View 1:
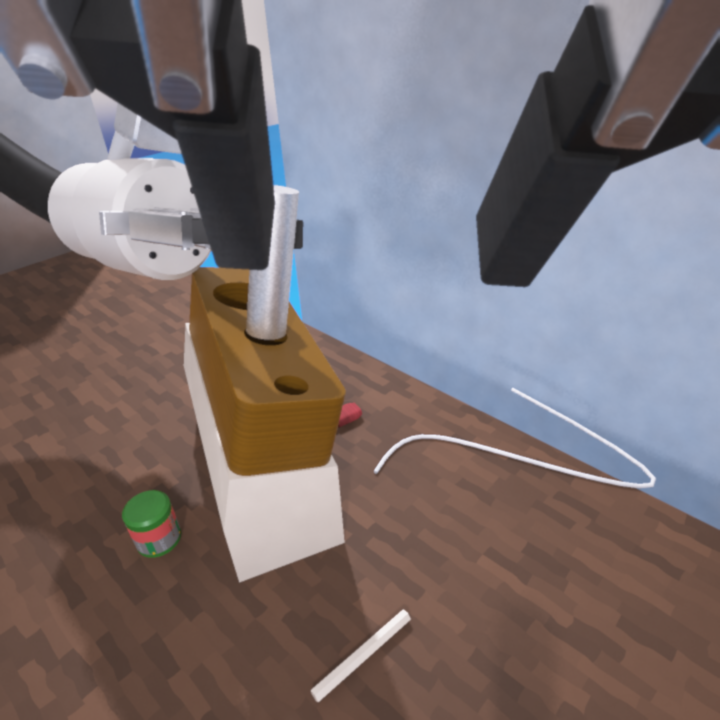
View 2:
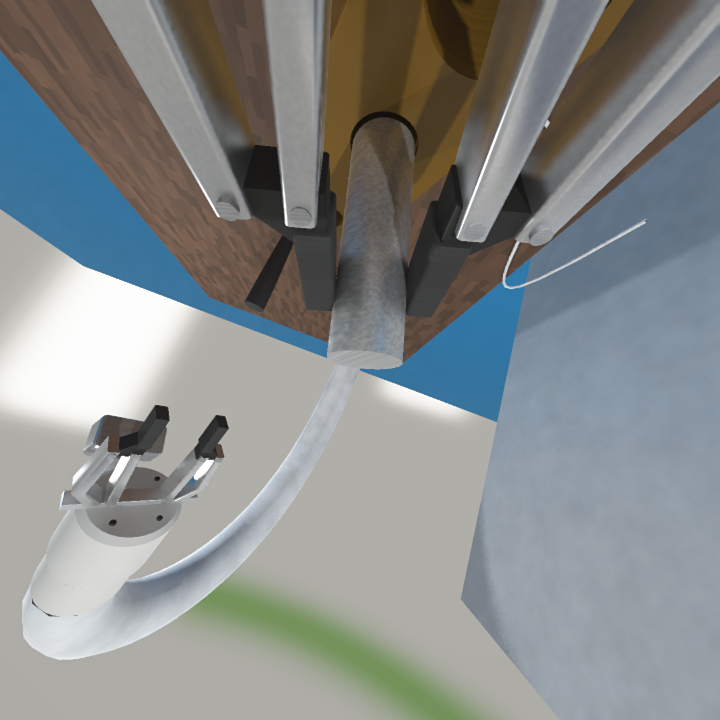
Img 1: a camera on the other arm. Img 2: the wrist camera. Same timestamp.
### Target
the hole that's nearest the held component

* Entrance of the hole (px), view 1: [265, 334]
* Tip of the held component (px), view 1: [266, 331]
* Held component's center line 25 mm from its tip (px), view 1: [268, 293]
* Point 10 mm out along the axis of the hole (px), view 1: [267, 320]
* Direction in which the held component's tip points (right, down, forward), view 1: [-0.14, 0.89, 0.44]
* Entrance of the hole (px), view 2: [383, 146]
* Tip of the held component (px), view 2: [383, 150]
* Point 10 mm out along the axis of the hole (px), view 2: [381, 168]
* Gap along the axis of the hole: 2 mm
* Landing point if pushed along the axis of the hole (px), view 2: [383, 145]
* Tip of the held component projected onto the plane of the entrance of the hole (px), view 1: [265, 334]
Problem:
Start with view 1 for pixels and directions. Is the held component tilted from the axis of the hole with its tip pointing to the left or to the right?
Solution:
Right
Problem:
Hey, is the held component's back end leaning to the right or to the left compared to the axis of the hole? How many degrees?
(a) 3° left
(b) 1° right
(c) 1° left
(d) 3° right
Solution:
a
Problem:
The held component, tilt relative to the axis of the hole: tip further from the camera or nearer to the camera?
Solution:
Nearer
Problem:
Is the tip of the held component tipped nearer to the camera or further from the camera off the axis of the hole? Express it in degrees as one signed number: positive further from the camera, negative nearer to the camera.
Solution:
-4
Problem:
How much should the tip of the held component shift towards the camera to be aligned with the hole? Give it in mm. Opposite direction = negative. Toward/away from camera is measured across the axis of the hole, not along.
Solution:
0
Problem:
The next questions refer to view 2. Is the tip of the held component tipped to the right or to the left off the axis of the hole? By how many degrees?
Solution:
Left, 1°
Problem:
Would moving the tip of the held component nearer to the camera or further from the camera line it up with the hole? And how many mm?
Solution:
0 mm
